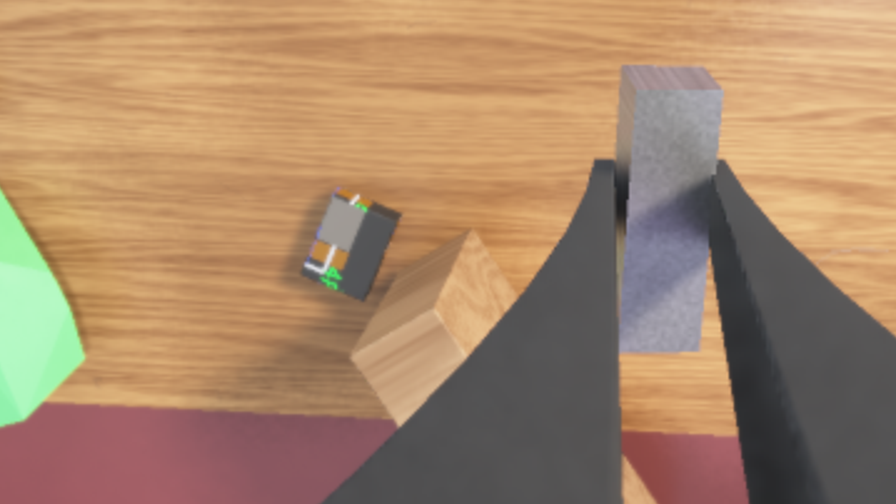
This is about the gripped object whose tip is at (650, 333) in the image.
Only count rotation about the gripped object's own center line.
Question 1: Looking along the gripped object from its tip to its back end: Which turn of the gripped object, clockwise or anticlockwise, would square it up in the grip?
Anticlockwise

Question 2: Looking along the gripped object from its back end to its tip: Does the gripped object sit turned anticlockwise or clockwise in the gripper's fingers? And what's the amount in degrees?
Anticlockwise, 9°

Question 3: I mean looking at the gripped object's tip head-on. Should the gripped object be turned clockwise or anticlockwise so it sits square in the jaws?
Anticlockwise
